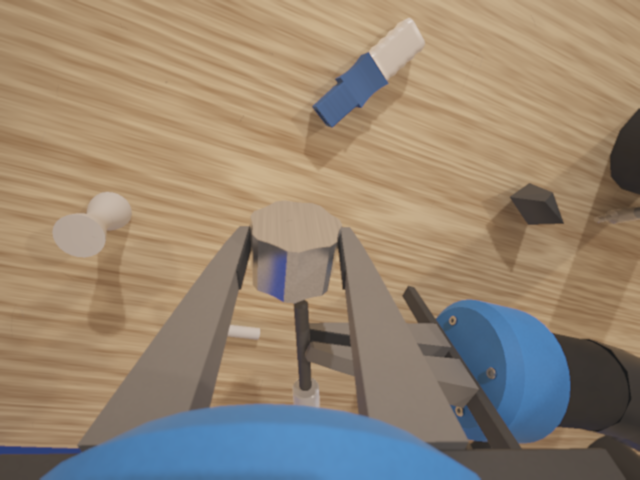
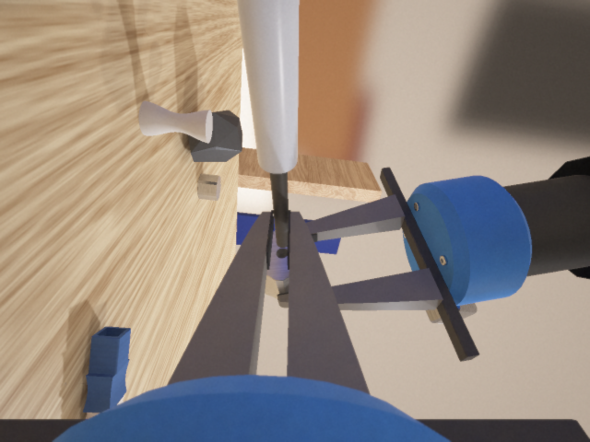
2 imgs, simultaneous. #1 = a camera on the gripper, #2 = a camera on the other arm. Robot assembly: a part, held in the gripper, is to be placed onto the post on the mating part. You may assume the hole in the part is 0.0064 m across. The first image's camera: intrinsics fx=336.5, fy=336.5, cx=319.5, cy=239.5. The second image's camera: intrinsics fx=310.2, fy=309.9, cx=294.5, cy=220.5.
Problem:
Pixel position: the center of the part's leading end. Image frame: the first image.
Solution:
[291, 272]
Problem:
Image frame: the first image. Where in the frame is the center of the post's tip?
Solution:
[300, 301]
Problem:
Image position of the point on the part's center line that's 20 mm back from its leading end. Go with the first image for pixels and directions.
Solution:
[295, 229]
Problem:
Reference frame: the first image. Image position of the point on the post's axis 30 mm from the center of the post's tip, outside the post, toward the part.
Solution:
[297, 236]
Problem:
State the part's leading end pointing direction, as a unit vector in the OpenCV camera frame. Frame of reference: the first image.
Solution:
[-0.12, 0.81, 0.58]
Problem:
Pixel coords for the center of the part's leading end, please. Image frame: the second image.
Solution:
[282, 253]
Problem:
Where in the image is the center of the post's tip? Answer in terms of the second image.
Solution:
[282, 243]
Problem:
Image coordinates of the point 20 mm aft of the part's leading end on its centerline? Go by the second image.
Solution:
[287, 274]
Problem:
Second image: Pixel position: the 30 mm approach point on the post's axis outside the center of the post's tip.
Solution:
[284, 271]
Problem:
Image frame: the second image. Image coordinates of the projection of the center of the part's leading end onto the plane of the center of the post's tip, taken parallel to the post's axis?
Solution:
[281, 238]
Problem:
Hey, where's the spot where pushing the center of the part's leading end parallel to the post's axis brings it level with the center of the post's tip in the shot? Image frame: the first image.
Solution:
[293, 301]
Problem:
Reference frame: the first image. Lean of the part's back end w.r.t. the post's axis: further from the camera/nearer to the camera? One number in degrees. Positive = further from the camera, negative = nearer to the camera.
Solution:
-6
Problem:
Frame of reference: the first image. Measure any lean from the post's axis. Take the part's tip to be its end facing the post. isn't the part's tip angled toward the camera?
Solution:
no
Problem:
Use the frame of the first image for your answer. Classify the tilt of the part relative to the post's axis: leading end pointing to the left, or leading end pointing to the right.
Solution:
left
